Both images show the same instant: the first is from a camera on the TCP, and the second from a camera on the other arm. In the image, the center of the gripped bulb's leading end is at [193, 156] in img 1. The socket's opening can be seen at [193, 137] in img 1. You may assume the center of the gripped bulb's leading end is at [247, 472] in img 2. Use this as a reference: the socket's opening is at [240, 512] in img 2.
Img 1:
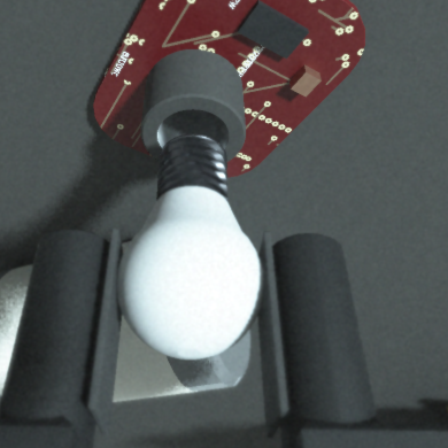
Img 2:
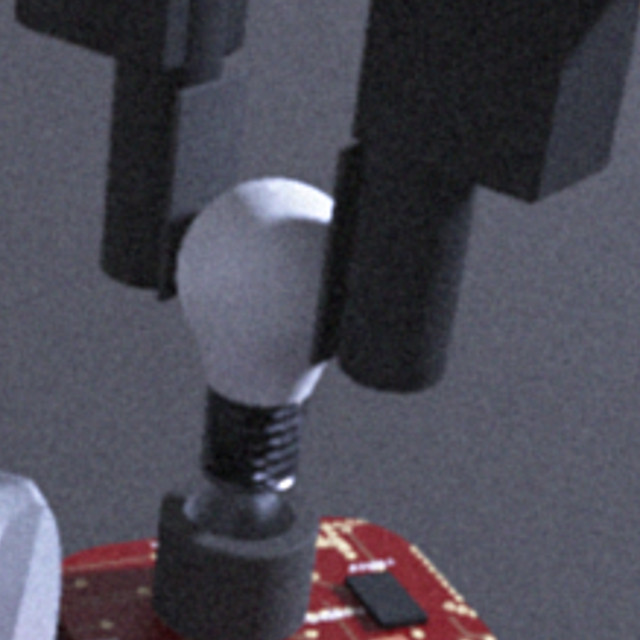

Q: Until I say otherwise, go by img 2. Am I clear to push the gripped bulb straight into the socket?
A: Yes. It's lined up and straight, so slide it straight in.
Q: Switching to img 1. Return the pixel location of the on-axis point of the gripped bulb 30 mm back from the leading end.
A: [189, 313]
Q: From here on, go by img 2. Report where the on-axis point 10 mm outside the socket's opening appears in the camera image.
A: [249, 439]
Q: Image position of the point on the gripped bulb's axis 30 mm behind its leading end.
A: [276, 235]
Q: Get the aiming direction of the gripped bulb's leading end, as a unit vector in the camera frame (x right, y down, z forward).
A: [-0.09, 0.86, 0.51]
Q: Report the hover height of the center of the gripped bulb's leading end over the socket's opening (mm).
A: 5.4 mm
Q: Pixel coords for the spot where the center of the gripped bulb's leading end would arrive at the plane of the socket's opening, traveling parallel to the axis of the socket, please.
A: [242, 511]
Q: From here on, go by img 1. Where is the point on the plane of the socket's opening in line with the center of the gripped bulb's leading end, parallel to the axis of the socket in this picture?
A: [193, 135]
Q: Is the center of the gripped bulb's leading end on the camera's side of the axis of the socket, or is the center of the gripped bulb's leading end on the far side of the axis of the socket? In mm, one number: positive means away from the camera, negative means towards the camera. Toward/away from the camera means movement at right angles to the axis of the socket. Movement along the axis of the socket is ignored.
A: -0.5
